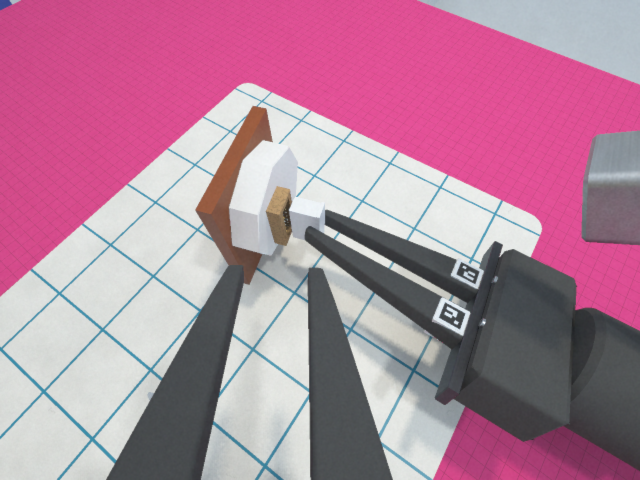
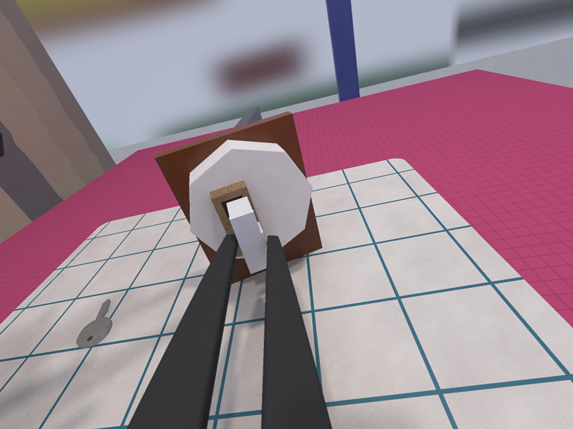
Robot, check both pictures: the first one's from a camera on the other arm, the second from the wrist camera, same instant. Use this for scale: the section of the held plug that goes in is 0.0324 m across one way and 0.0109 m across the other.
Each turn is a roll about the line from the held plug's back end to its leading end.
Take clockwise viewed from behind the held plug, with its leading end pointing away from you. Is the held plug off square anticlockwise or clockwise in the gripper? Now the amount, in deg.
Anticlockwise, 17°
